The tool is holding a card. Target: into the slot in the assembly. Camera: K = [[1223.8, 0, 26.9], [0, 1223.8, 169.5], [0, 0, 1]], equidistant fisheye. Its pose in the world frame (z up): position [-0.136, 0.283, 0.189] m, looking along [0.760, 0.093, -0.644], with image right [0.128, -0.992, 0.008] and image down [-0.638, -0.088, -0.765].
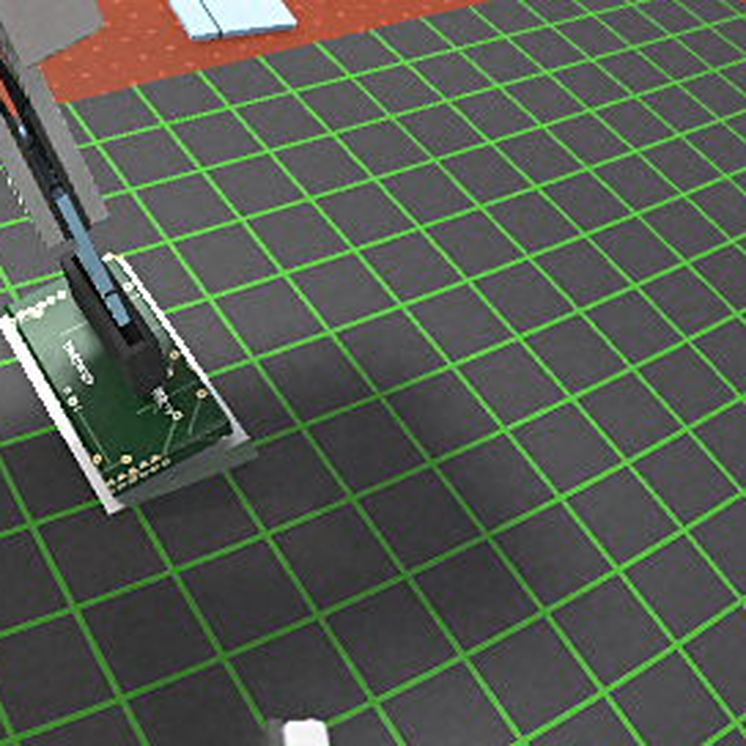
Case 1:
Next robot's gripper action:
Tilt the card's back end 7° right and 9° towards the camera, pivoting on its leading end. Turn it 3° counterclockwise, as seen from its back end. Move the card 1 mm towards the camera. Then guide it straight in.

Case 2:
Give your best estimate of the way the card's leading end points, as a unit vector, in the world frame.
[0.02, -0.38, -0.92]

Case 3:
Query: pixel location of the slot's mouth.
(106,297)

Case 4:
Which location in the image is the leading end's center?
(102,286)

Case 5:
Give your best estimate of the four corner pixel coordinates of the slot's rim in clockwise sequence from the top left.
(70,257), (85,250), (145,338), (129,347)

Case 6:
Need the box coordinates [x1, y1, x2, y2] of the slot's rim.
[70, 250, 145, 347]

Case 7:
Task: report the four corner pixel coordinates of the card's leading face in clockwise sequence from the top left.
(76,253), (85,248), (130,321), (120,327)

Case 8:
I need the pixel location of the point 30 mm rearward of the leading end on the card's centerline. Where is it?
(43,169)

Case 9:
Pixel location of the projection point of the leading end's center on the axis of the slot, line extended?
(104,289)

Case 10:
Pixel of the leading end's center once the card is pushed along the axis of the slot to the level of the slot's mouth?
(104,293)
